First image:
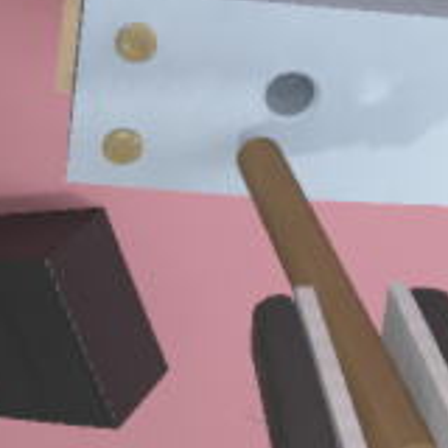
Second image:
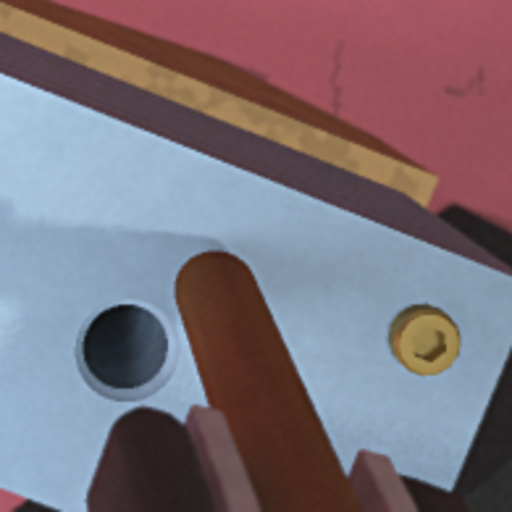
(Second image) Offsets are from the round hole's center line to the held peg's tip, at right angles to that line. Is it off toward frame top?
Yes

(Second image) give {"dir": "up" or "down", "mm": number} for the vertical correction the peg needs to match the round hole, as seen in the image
{"dir": "down", "mm": 4.4}

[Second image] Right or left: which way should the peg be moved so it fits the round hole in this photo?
left

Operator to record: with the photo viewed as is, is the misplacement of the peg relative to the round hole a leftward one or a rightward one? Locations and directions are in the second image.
Rightward

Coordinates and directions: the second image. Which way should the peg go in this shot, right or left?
It should go left.

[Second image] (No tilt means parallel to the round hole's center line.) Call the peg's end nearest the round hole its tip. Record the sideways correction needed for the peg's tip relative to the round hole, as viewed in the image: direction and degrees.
Left, 8°

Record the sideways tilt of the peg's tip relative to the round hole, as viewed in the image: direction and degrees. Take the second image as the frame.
Right, 8°

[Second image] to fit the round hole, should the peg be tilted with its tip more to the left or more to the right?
left
